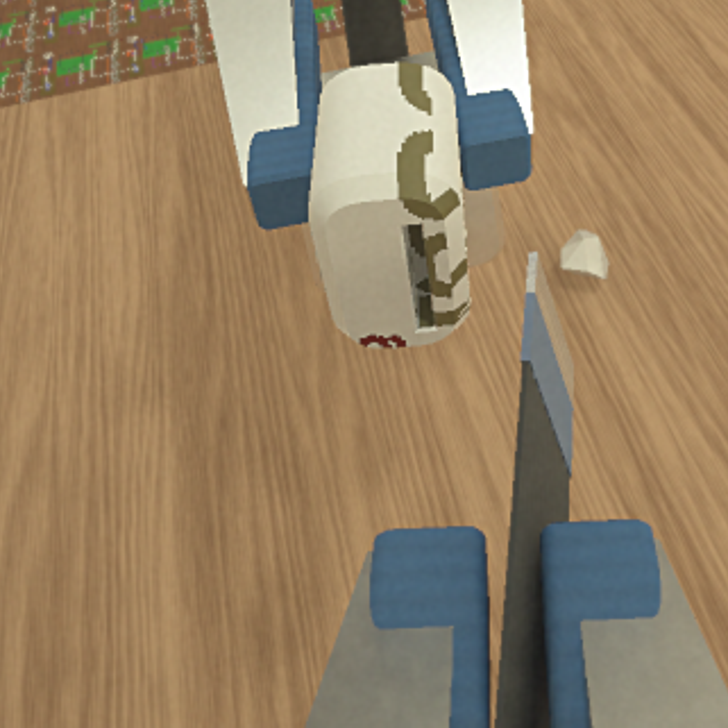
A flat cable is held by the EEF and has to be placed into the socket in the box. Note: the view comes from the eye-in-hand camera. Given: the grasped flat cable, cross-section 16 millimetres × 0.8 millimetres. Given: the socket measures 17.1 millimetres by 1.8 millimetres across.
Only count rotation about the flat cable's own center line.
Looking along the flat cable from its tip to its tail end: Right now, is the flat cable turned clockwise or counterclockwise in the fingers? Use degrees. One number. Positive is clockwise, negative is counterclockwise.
+12
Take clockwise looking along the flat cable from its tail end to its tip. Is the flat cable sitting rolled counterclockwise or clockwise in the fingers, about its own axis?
Counterclockwise
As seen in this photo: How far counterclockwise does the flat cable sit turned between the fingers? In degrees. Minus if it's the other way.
+12
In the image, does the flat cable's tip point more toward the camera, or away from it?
Away
